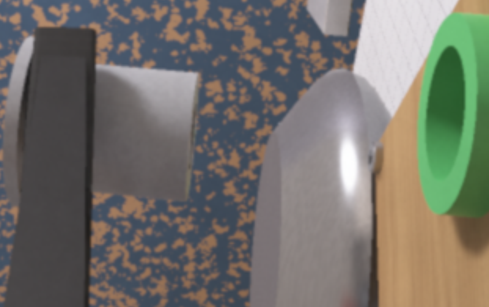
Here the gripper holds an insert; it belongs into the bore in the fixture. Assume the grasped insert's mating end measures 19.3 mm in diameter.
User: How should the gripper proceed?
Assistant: Tilt the insert's back end 4 degrees to the near side, pivoting on its leading end. Move the insert 7 mm toward the top of the picture and 1 mm to the near side. Then push it straight in.
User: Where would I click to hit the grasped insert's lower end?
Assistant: (192, 137)
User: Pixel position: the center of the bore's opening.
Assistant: (444, 113)
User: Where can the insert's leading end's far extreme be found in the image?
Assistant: (195, 136)
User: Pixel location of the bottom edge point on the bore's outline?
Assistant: (438, 181)
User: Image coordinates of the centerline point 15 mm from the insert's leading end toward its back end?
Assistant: (93, 128)
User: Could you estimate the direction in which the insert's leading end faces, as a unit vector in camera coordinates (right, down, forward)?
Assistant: [0.99, 0.09, -0.11]
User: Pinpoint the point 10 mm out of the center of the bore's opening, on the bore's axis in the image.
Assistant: (375, 107)
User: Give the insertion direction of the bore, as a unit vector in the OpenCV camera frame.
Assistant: [1.00, 0.08, -0.04]
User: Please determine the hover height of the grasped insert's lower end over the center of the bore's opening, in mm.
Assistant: 37
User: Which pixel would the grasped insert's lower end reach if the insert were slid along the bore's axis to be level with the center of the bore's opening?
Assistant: (439, 157)
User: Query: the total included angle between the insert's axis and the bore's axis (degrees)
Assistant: 4
